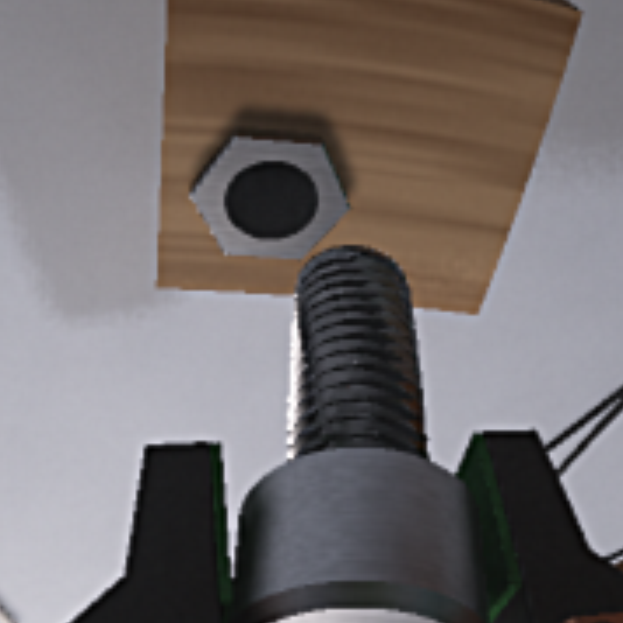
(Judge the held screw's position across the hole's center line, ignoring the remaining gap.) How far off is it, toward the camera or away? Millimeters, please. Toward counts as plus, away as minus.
+9 mm

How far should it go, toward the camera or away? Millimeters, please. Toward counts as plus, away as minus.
-9 mm

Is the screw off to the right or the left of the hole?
It's off to the right.

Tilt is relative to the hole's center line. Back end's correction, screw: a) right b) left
a

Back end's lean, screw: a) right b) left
b

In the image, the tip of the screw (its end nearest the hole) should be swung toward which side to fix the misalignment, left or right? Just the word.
left
